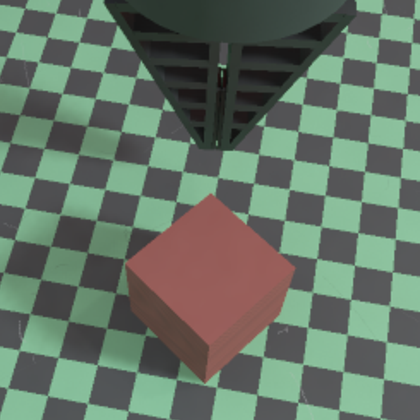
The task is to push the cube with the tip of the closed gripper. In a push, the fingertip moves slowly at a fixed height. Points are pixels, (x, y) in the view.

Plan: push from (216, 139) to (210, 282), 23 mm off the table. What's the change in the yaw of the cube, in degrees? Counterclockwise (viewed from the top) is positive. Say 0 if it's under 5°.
0

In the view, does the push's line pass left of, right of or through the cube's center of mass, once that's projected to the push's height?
Through it

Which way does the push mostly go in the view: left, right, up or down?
down
